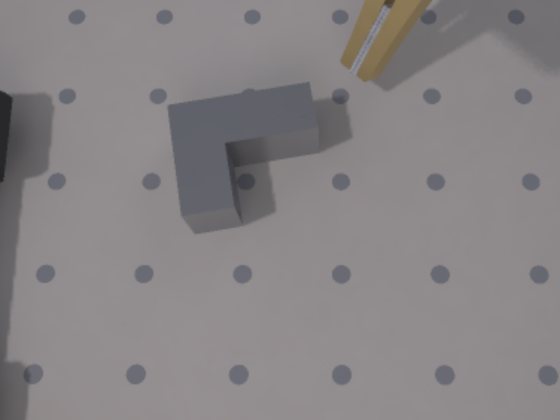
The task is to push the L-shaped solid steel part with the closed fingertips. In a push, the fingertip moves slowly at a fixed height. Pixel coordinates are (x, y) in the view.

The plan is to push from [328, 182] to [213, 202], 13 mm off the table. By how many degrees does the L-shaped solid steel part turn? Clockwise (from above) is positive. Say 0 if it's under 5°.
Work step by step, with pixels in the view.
In the view, it goes mostly left.
The center of mass is at [234, 148].
The push's line passes below the center of mass.
Pushing left, below the center of mass, turns it clockwise.
Answer: 16
